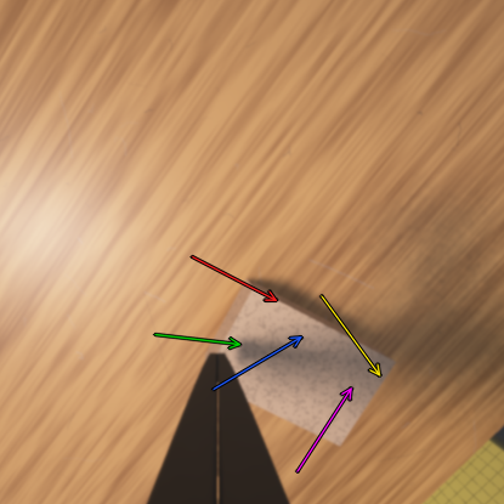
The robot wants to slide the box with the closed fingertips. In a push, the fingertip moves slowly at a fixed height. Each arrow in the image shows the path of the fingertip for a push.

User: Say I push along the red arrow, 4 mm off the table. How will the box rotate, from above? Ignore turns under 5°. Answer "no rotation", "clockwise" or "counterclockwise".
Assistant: clockwise
